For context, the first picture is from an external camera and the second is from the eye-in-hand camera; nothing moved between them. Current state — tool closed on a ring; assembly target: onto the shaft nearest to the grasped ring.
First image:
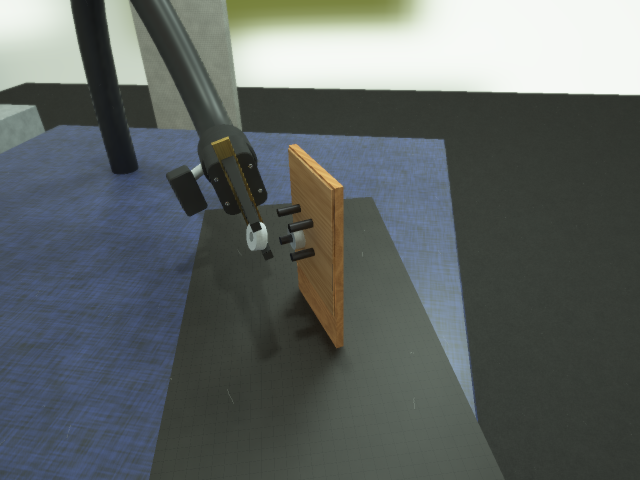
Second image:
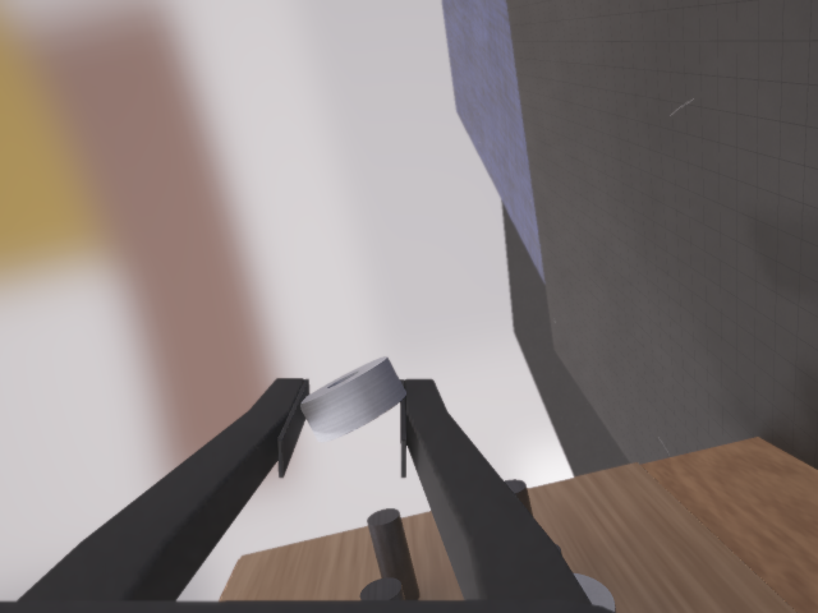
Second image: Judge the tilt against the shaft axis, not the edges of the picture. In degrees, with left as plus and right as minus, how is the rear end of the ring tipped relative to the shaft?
+13°
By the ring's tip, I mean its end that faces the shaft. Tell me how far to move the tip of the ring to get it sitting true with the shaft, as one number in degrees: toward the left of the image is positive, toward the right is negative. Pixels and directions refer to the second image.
13°
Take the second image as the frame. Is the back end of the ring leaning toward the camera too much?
No
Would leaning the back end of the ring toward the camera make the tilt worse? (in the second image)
No
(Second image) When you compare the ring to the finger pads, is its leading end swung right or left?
Right
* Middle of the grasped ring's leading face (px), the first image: (262, 236)
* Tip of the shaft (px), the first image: (289, 228)
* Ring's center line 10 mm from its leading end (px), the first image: (252, 236)
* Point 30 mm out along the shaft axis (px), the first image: (260, 235)
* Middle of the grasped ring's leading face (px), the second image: (362, 417)
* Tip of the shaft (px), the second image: (383, 516)
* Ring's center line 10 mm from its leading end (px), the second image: (345, 383)
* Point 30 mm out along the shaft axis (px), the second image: (356, 411)
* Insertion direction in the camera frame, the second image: [0.23, 0.97, 0.12]
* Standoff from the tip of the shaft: 28.2 mm
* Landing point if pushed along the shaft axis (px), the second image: (387, 515)
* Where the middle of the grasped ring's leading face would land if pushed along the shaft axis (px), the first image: (289, 229)
